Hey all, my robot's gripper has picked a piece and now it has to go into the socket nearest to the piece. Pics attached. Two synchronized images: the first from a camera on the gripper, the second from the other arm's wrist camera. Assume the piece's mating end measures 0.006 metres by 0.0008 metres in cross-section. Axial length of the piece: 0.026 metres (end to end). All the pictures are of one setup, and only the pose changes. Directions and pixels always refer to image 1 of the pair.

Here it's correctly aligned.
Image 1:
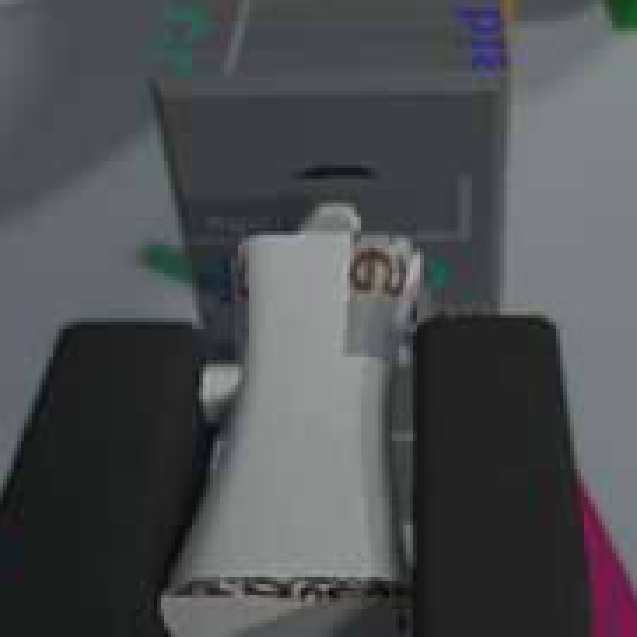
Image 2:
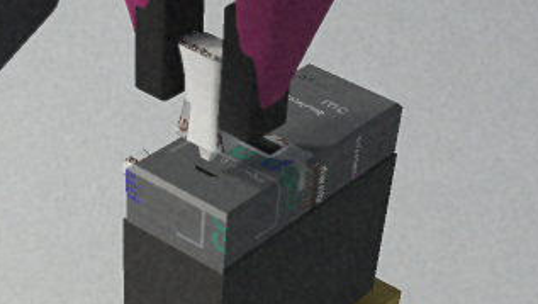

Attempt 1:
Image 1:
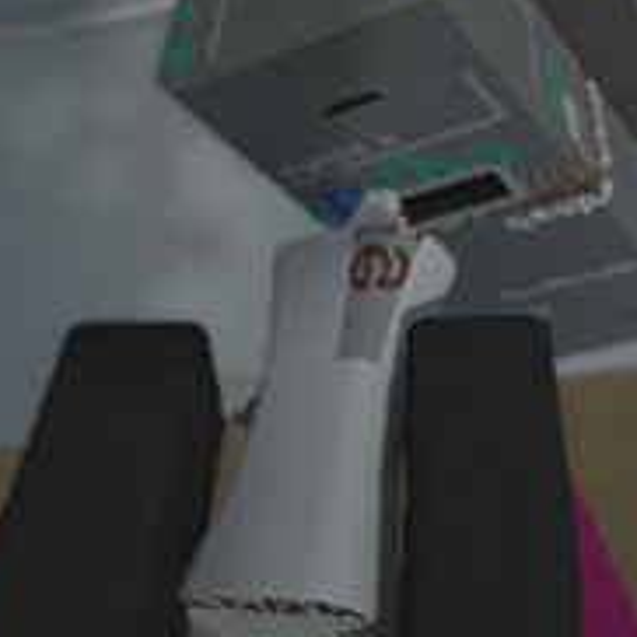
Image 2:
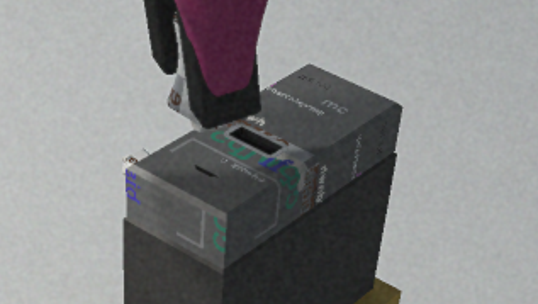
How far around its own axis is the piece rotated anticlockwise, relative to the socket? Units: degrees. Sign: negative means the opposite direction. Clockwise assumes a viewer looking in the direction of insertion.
2
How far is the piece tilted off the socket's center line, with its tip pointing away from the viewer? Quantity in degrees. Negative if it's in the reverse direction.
0
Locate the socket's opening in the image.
[352, 103]

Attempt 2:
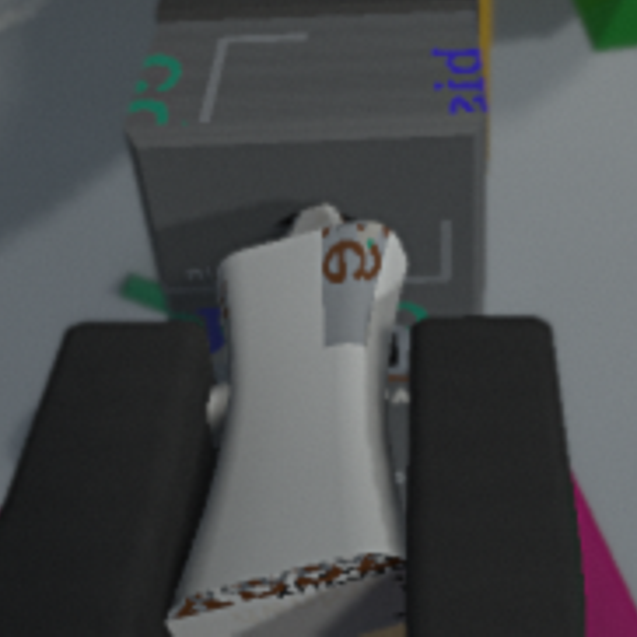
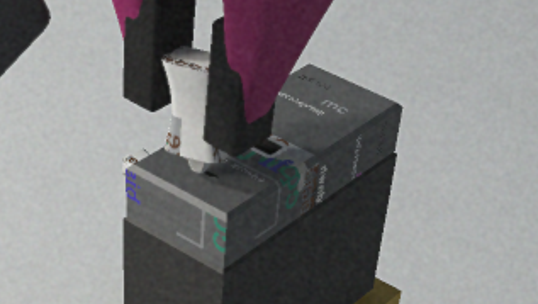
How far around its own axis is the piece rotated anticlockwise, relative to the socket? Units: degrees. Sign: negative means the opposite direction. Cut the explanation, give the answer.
15
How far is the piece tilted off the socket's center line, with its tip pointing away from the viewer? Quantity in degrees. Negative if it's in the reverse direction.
1
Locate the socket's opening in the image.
[316, 218]
